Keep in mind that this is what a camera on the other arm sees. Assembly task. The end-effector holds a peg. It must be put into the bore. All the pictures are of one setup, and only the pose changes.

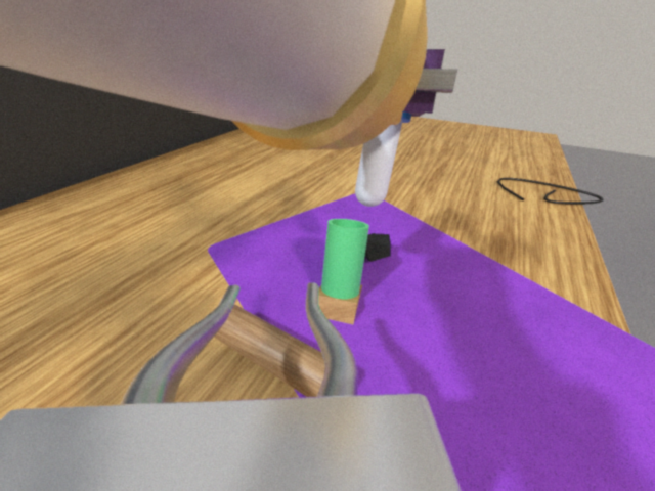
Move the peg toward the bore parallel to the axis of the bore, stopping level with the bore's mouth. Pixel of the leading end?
(365, 225)
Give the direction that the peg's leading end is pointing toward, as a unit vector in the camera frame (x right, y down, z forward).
[-0.15, 0.93, 0.34]

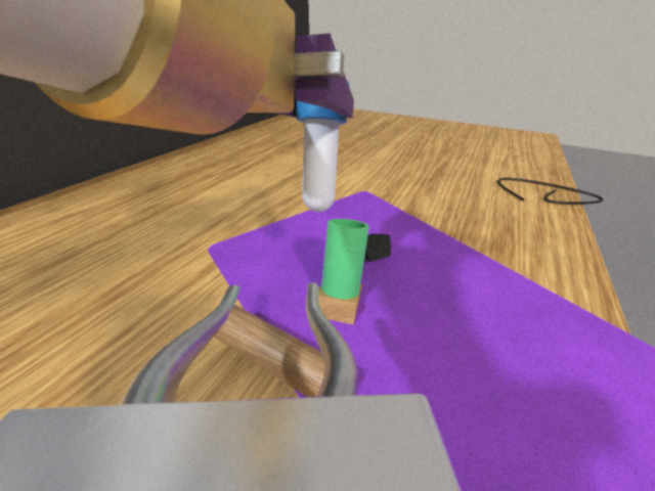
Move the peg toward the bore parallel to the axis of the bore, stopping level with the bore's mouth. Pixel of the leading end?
(316, 222)
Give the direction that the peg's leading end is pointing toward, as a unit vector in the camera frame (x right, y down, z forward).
[-0.05, 0.95, 0.30]

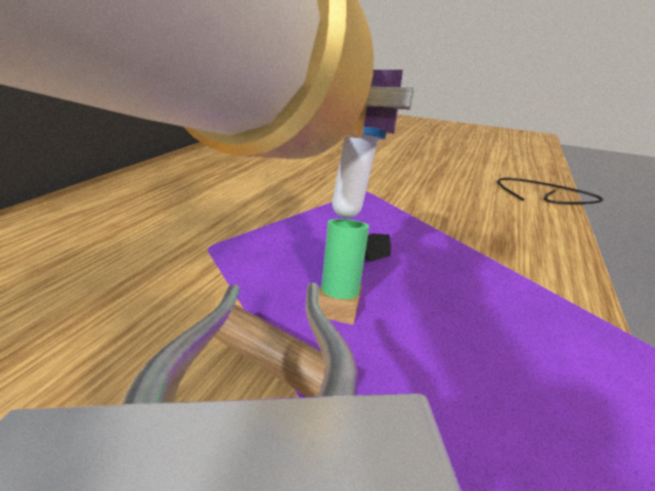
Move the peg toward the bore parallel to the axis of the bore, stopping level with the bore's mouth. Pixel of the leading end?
(343, 221)
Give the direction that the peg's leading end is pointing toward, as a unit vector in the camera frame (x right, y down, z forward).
[-0.19, 0.92, 0.34]

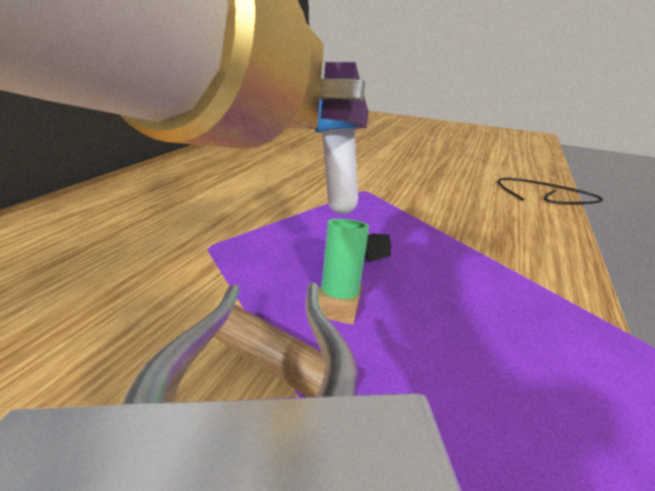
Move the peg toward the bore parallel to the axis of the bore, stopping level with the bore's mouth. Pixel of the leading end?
(342, 221)
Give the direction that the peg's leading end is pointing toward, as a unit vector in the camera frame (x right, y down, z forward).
[0.08, 0.94, 0.32]

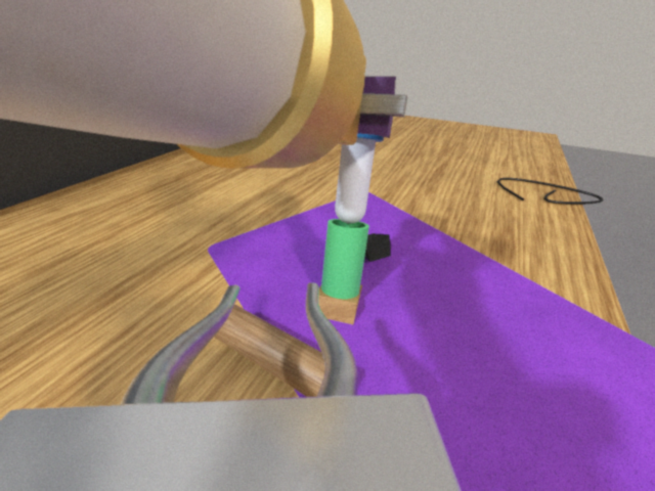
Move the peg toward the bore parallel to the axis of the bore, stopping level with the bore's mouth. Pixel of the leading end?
(348, 223)
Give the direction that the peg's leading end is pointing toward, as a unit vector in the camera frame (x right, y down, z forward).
[-0.10, 0.94, 0.32]

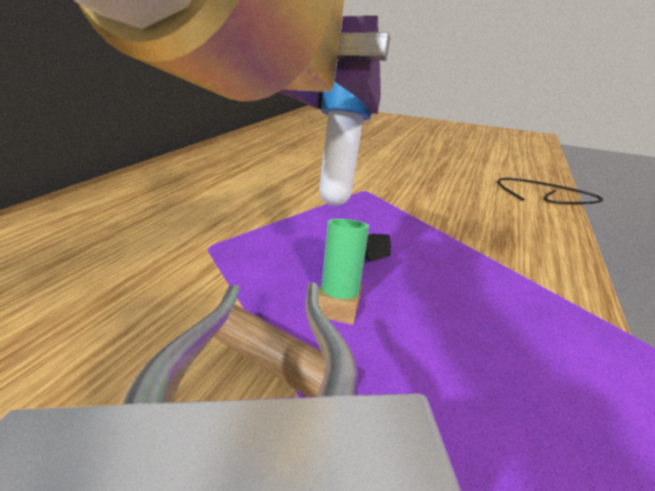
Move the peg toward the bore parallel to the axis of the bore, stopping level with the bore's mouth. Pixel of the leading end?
(331, 224)
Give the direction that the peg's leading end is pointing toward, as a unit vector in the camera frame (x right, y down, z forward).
[-0.13, 0.95, 0.27]

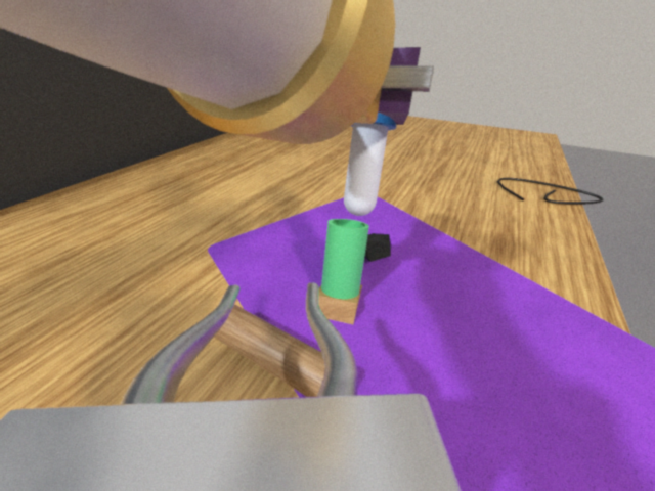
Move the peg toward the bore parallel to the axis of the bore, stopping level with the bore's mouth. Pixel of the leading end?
(356, 227)
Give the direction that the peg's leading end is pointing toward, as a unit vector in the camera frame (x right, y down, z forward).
[-0.11, 0.95, 0.28]

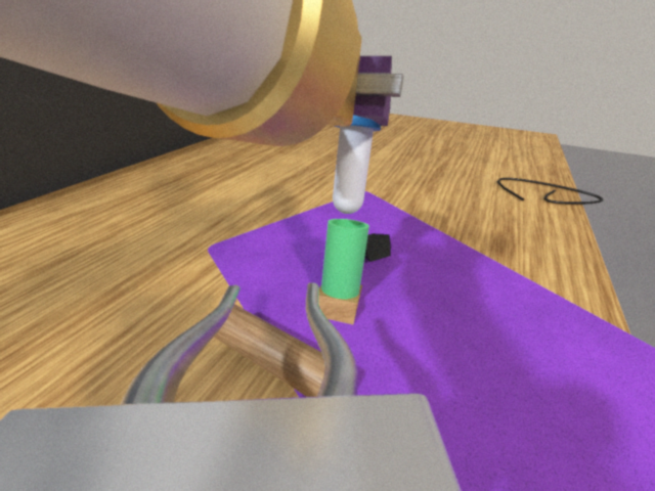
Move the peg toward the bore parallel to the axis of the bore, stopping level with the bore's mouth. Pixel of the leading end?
(345, 222)
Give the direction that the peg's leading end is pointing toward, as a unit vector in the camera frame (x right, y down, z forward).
[-0.10, 0.94, 0.32]
